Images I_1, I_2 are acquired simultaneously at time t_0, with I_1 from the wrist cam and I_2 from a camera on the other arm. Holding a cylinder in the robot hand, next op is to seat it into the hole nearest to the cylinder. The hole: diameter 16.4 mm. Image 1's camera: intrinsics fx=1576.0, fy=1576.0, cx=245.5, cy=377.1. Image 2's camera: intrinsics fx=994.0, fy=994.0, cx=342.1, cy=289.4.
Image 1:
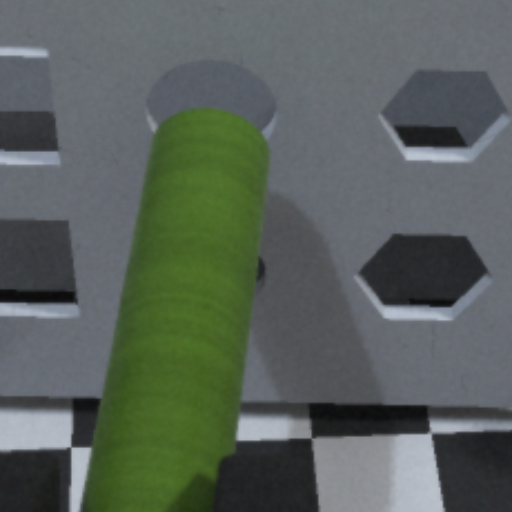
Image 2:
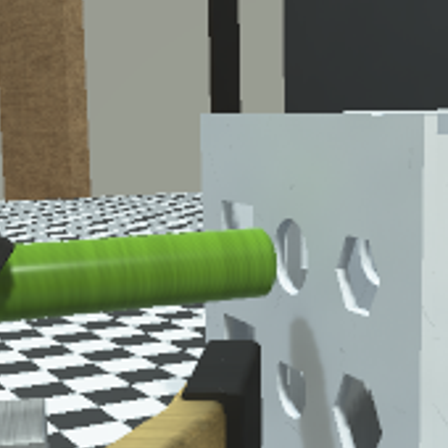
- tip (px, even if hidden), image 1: (211, 146)
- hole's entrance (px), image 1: (211, 112)
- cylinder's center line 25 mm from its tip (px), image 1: (188, 296)
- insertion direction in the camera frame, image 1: [0.03, -0.76, 0.65]
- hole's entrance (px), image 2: (290, 256)
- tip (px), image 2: (266, 261)
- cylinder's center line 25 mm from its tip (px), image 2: (152, 271)
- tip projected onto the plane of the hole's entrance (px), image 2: (290, 259)
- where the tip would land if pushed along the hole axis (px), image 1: (213, 116)

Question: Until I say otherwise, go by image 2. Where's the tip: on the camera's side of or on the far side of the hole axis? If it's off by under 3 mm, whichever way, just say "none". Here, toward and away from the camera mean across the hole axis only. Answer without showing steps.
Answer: none

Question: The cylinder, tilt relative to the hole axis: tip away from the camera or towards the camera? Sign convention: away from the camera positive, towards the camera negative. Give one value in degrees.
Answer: -4

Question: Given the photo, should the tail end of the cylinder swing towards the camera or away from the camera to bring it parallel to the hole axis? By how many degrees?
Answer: 4° towards

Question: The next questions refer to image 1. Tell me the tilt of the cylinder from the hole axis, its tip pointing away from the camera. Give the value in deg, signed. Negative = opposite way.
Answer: -1
